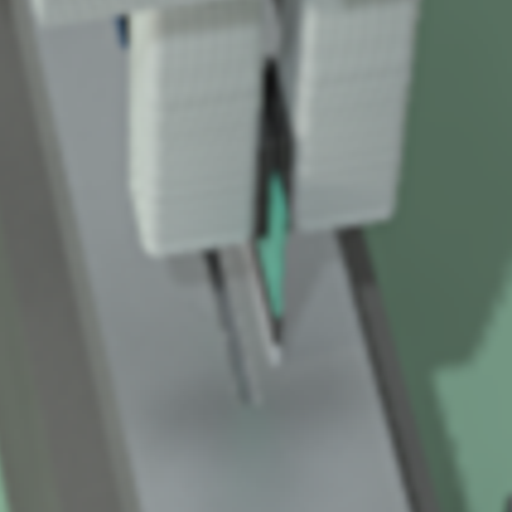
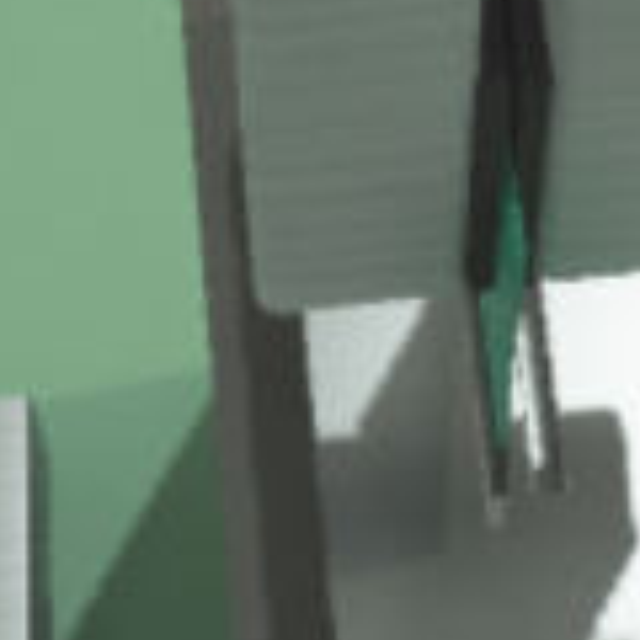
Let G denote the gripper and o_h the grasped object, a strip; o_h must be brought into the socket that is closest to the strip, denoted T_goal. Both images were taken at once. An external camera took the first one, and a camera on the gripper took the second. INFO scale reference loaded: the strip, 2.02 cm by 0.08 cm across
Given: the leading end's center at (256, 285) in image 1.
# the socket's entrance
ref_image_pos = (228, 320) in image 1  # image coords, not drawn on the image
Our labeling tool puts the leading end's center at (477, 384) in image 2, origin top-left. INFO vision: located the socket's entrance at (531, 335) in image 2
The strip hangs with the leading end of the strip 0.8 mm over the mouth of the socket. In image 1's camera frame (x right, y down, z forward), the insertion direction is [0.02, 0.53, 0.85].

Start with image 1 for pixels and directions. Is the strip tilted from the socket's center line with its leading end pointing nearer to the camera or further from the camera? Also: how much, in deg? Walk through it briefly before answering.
If it were straight, the strip would be seen about 35° from end-on
It's seen about 31° from end-on
Its upper end leans 35 - 31 = 4° nearer to the camera, so its leading end points further from the camera
So: 4° further

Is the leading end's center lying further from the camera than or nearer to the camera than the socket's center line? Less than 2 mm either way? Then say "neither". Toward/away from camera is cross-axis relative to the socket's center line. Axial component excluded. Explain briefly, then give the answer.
Image 1: leading end at (256, 285), socket at (228, 320)
Image 2: leading end at (477, 384), socket at (531, 335)
Let g be the gap along the axis, d the offset away from image 1's camera, and s the offset to the right in image 1
s ≈ 2.8 mm
In image 1 it looks 3.9 mm out along the axis: 0.57 g + 0.82 d = 3.9
In image 2 it looks -3.2 mm out along the axis: 0.46 g - 0.89 d + 0.04 s = -3.2
Solving: g = 0.9 mm, d = 4.2 mm
So: Further

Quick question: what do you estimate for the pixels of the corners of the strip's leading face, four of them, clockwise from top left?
(234, 209), (241, 207), (278, 363), (271, 365)

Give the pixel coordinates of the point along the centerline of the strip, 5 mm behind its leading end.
(257, 261)

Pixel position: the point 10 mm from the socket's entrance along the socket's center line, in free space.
(231, 266)

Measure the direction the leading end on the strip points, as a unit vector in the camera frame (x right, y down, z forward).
[0.02, 0.46, 0.89]

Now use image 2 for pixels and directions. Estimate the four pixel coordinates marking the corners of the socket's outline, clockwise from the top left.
(499, 189), (526, 185), (565, 486), (537, 489)

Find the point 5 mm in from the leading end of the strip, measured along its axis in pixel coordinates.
(480, 341)

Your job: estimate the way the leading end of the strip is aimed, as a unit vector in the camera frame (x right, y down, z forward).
[0.14, 0.36, 0.92]

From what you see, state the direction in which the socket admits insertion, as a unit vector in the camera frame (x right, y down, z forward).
[0.15, 0.29, 0.95]

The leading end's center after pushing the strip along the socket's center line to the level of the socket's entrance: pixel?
(477, 390)

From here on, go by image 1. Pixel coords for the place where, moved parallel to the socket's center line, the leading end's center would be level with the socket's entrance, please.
(256, 290)

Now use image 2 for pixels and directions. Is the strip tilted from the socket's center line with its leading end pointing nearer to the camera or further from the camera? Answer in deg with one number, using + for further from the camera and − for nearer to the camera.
-4
